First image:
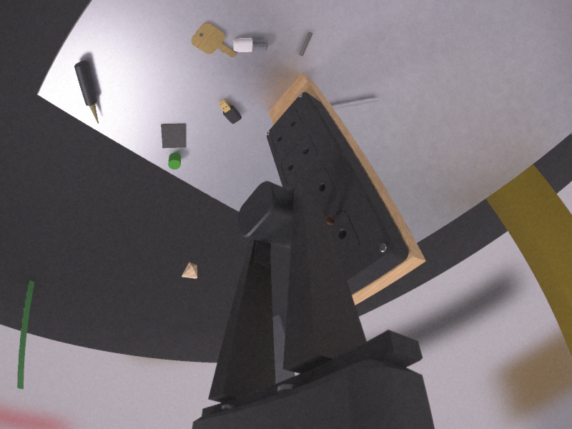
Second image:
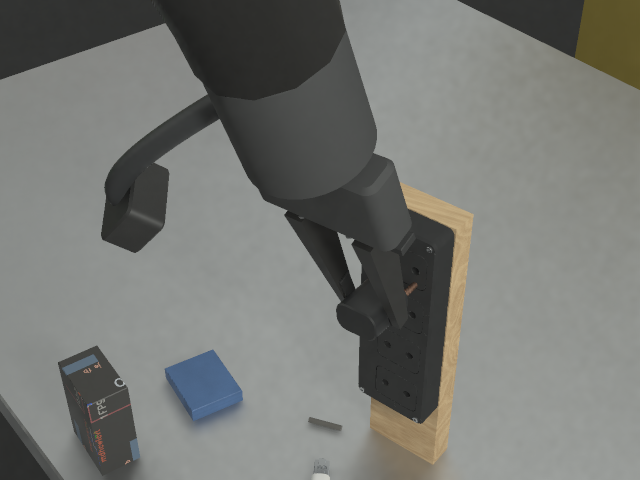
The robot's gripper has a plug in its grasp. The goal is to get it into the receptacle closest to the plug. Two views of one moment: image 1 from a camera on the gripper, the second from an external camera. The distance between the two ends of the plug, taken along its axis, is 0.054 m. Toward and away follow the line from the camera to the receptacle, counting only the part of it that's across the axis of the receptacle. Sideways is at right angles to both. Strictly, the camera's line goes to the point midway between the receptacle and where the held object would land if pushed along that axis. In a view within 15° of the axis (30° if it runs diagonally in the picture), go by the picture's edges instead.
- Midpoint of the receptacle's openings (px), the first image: (331, 242)
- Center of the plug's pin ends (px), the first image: (322, 230)
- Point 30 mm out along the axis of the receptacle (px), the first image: (296, 232)
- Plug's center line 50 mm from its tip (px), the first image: (259, 210)
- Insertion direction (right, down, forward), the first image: [0.75, 0.25, 0.61]
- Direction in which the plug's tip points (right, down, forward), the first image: [0.75, 0.25, 0.61]
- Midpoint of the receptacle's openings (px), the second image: (403, 265)
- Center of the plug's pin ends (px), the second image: (403, 279)
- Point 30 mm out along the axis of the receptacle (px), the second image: (376, 289)
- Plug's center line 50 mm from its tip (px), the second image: (358, 319)
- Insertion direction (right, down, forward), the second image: [0.62, -0.50, 0.61]
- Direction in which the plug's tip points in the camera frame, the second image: [0.62, -0.50, 0.61]
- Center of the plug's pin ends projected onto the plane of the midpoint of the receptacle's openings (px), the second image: (405, 277)
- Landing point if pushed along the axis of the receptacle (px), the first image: (324, 231)
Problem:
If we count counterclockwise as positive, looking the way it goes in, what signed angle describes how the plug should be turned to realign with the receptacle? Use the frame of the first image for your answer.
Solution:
-3°
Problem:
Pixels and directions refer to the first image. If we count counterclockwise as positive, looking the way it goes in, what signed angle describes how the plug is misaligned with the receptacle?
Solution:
3°
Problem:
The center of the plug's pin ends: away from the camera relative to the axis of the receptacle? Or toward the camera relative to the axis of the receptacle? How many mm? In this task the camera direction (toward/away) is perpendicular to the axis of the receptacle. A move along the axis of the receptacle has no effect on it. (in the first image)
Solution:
Away, 8.5 mm
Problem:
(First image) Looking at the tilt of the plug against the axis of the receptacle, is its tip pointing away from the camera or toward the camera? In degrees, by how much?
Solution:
0 degrees
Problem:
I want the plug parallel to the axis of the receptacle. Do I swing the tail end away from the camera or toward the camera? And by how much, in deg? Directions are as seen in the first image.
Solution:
0 degrees
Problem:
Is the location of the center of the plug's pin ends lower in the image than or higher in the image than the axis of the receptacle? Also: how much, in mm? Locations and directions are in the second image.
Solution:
Lower, 6.9 mm
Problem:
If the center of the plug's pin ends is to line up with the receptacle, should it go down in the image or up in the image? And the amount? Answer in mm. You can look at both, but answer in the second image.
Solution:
Up, 6.9 mm
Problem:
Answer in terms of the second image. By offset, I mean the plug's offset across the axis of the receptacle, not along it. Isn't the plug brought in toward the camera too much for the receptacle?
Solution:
No
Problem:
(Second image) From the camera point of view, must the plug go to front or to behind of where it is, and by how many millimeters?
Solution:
To front, 7.4 mm
